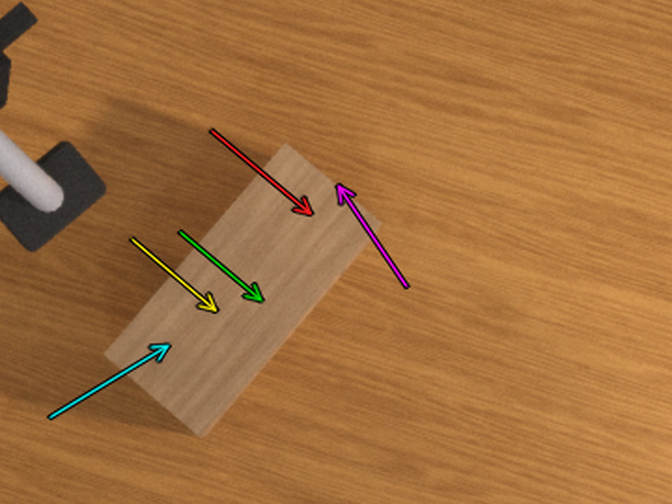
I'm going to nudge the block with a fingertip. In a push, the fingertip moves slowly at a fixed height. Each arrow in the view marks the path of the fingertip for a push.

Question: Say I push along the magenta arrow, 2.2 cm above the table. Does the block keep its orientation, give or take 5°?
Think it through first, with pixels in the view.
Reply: The push goes from (406, 286) to (338, 186).
In the view, it goes mostly up.
The center of mass is at (244, 293).
The push's line passes right of the center of mass.
Pushing up, right of the center of mass, turns it counterclockwise.
Answer: No.
